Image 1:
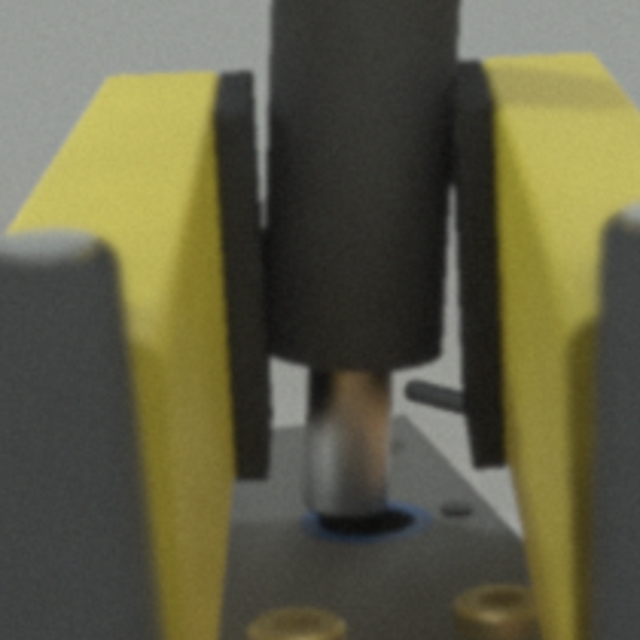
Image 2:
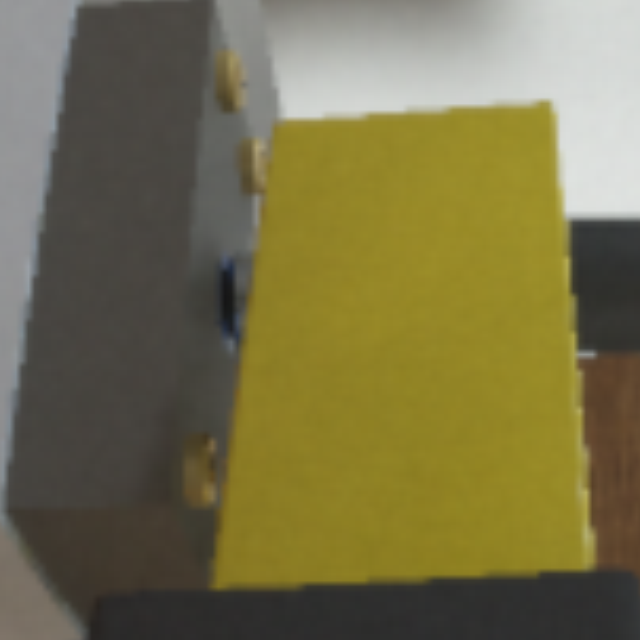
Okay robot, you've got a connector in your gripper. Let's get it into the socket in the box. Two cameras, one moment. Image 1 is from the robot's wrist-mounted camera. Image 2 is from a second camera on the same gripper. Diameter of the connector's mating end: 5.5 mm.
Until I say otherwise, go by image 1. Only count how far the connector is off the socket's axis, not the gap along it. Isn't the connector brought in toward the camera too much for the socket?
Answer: No

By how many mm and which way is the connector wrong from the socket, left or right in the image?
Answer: 1.4 mm left

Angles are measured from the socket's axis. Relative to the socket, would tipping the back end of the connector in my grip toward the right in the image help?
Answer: No

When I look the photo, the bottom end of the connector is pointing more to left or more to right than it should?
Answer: left

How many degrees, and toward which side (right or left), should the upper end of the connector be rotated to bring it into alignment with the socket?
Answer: 4° to the left
